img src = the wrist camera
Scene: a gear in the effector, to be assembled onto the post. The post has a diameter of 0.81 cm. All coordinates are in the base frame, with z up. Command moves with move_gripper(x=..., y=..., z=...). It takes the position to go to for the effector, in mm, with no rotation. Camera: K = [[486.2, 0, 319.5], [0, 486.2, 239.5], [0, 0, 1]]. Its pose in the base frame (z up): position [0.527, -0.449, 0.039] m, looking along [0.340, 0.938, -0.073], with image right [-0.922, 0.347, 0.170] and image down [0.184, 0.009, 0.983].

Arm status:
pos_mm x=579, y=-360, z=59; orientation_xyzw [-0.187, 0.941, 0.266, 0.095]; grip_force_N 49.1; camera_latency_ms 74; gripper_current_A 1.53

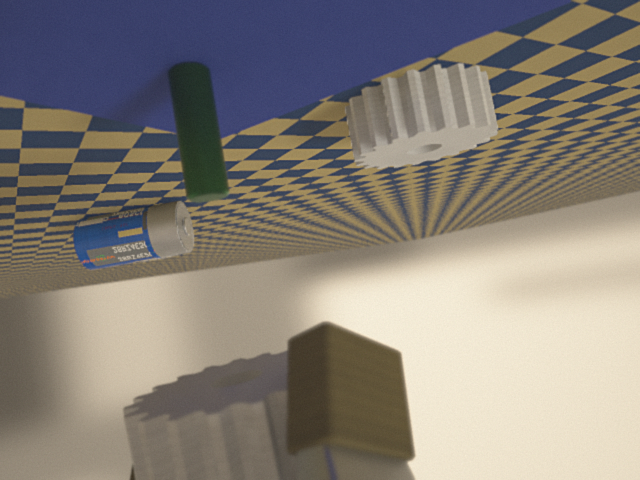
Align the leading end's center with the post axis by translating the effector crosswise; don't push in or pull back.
move_gripper(x=576, y=-364, z=59)
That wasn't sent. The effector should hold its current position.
move_gripper(x=579, y=-360, z=59)
